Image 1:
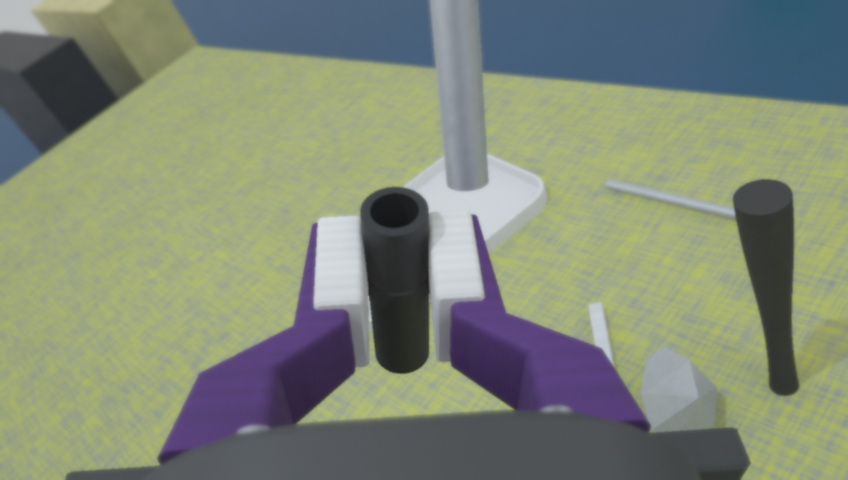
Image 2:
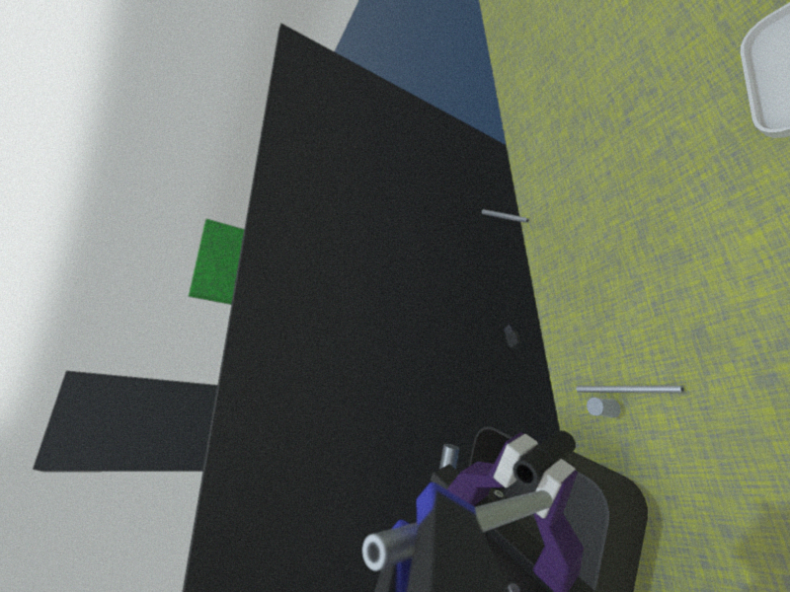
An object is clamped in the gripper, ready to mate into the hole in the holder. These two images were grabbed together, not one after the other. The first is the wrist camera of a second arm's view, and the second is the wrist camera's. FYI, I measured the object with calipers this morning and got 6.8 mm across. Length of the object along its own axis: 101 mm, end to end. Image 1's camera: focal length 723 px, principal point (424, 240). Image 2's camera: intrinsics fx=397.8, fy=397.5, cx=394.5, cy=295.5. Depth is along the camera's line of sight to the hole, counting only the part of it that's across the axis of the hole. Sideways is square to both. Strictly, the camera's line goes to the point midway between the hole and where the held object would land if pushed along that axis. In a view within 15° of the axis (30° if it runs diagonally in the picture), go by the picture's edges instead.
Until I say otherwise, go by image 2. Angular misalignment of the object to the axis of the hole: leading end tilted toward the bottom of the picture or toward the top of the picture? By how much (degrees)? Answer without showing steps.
9 deg down

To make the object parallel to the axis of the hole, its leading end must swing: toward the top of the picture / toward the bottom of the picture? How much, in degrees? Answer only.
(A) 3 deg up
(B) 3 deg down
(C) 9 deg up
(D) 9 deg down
C

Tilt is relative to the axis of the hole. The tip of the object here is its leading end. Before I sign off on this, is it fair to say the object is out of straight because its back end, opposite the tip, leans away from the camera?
No

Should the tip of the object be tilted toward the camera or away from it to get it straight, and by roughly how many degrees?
Toward the camera, 18°

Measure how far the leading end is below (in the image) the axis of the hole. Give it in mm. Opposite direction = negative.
+11.4

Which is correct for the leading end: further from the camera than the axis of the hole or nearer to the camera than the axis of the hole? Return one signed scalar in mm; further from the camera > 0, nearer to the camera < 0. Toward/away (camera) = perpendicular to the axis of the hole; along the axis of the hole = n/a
-3.5

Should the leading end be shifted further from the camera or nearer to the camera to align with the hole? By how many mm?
3.5 mm further
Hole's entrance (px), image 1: (394, 210)
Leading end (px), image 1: (467, 182)
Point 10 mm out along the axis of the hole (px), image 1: (391, 165)
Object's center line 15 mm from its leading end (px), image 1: (460, 91)
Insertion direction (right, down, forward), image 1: [0.01, 0.67, 0.74]
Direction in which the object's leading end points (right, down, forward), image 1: [0.10, 0.87, 0.48]
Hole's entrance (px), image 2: (524, 473)
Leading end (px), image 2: (543, 499)
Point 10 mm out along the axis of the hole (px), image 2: (513, 483)
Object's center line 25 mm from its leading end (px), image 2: (518, 507)
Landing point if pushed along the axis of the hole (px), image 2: (549, 493)
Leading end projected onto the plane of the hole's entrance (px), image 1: (466, 206)
